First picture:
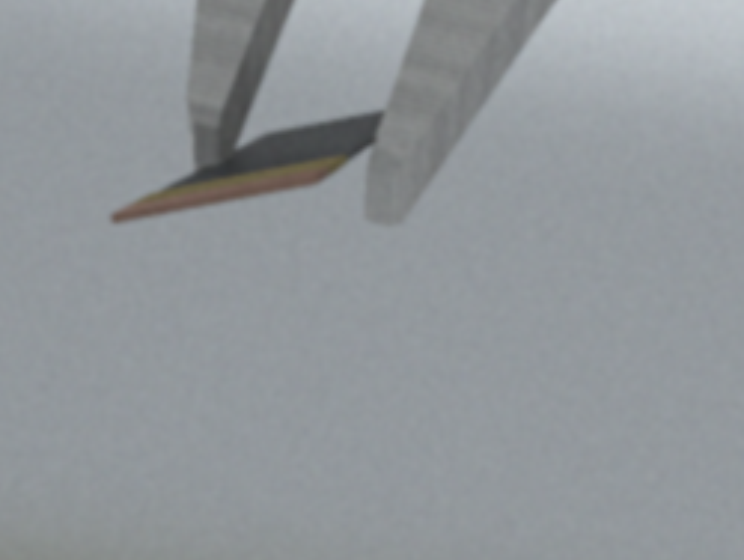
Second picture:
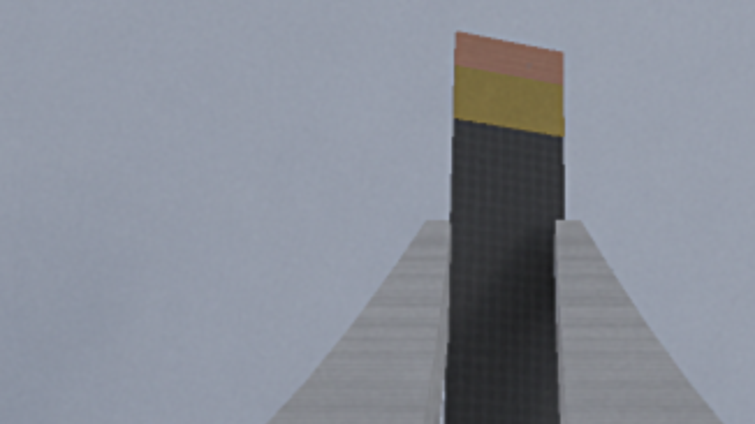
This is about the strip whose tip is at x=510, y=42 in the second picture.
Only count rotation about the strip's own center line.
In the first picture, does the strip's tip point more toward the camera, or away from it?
toward

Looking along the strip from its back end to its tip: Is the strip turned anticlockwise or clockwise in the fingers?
clockwise

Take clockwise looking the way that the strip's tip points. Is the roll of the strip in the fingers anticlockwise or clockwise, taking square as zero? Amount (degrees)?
26° clockwise

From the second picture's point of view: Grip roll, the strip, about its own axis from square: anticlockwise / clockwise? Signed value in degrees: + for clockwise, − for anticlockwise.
26

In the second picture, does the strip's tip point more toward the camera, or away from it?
away

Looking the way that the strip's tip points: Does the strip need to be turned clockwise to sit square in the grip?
no
